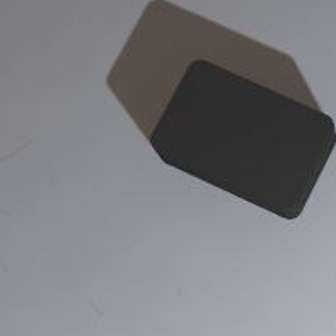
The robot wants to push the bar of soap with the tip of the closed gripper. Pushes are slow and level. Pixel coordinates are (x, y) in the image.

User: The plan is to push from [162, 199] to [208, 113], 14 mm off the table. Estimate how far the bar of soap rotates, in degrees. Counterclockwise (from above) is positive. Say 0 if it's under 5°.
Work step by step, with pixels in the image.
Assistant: In the image, it goes mostly up.
The center of mass is at [245, 139].
The push's line passes left of the center of mass.
Pushing up, left of the center of mass, turns it clockwise.
Answer: -34
